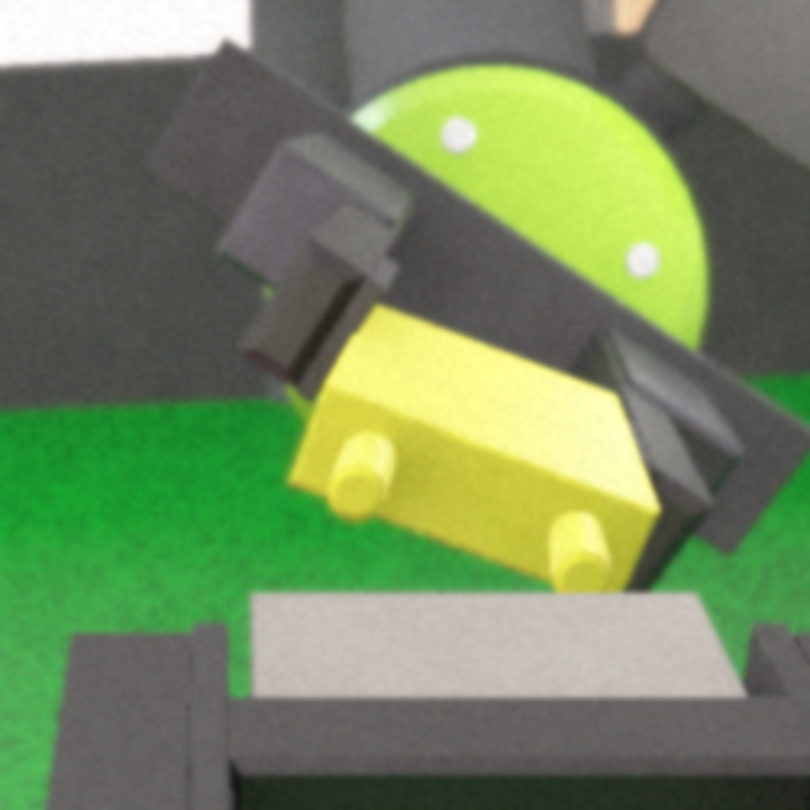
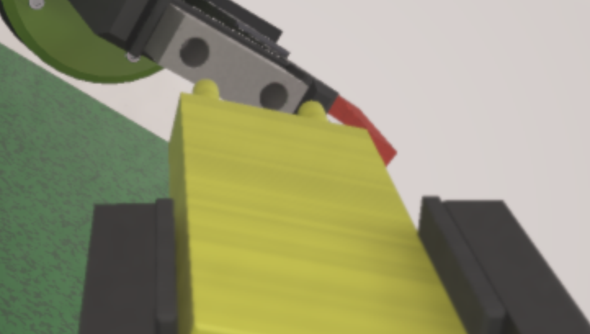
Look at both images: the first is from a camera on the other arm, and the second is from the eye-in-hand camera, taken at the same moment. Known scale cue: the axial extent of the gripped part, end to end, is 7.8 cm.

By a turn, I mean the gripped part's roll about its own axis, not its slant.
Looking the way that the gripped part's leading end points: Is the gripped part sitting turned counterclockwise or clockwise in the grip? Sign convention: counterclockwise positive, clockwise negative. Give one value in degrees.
-12.5
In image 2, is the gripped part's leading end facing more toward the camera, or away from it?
away
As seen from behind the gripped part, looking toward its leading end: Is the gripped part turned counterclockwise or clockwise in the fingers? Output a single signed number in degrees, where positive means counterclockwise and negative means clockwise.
-12.5
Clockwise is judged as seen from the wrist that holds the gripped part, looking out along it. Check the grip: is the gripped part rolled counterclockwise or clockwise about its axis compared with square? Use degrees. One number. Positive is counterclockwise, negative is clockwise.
-12.5
